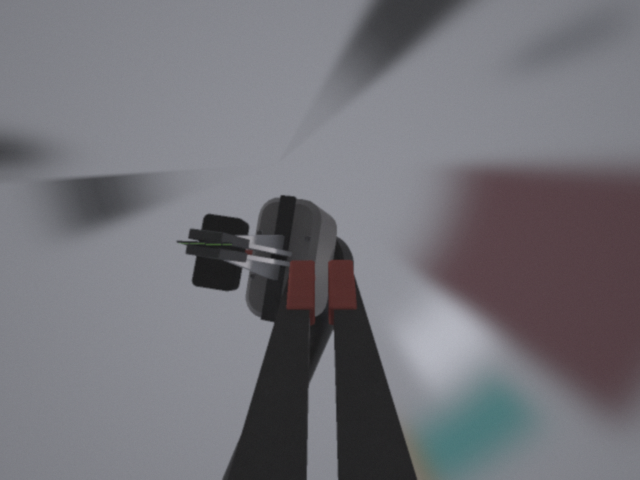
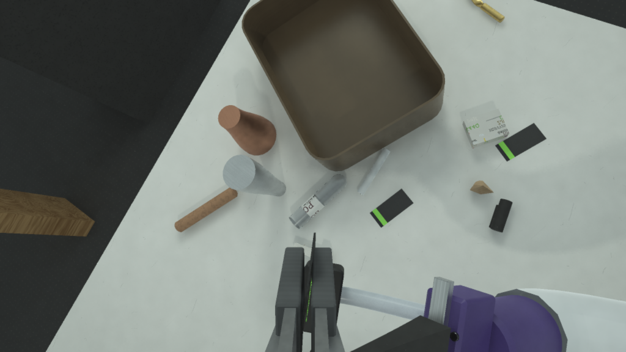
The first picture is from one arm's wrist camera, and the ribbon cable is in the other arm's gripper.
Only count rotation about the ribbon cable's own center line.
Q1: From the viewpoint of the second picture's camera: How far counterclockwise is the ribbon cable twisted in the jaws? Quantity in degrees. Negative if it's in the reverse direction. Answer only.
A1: -7
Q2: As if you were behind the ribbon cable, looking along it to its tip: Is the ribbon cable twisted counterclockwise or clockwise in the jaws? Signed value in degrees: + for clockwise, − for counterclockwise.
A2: 7
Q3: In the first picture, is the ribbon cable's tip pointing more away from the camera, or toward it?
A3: Toward
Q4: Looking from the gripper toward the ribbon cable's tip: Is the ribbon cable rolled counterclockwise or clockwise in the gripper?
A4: Clockwise
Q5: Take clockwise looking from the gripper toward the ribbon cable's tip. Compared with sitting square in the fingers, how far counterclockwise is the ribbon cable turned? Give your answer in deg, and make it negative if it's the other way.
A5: -7
